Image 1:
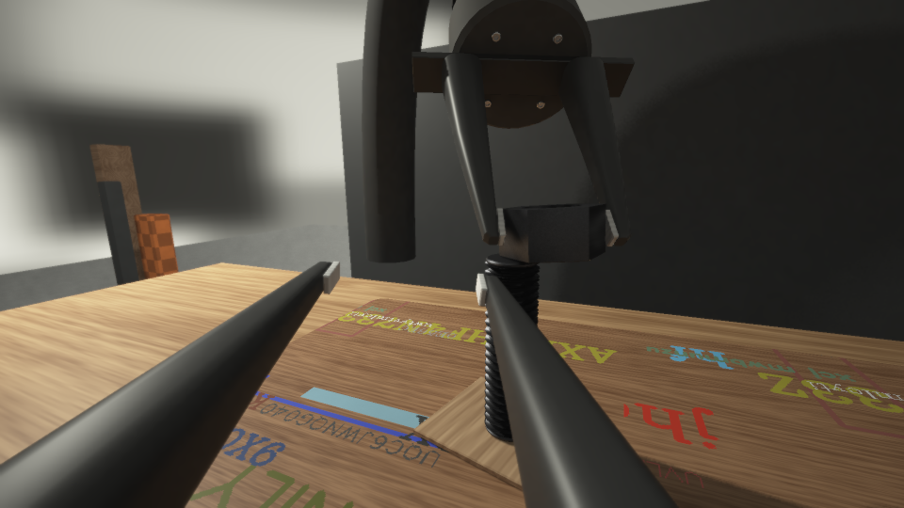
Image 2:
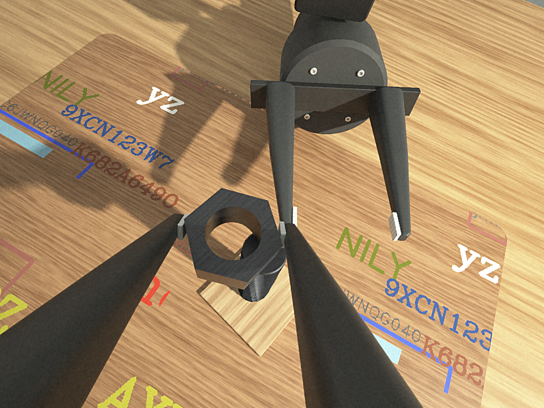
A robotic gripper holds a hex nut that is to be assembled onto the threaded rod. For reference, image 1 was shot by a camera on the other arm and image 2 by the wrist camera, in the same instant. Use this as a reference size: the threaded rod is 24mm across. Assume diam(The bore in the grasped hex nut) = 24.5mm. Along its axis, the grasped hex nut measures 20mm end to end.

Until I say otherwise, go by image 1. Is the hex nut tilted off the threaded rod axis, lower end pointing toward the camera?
Yes

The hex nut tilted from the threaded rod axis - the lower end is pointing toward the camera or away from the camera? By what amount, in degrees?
Toward, 2°
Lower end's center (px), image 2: [231, 245]
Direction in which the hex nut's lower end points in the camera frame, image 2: [-0.15, 0.40, 0.91]
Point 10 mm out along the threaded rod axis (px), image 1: [512, 234]
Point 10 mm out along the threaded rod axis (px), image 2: [266, 245]

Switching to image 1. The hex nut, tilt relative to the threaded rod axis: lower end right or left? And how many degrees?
Right, 3°
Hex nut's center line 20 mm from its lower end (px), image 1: [550, 207]

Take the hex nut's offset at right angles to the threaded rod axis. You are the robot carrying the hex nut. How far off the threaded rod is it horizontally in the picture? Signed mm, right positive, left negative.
+16.4 mm

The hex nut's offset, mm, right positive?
16.4 mm
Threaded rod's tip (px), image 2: [264, 251]
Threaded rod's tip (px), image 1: [512, 257]
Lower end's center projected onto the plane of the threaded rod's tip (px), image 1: [551, 257]
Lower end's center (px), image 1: [551, 254]
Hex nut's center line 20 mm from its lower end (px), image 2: [233, 232]
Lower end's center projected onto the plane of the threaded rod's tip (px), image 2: [231, 246]
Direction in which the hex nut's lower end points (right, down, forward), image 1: [0.06, 0.99, 0.16]

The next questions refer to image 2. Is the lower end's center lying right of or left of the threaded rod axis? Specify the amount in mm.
Left, 16.7 mm
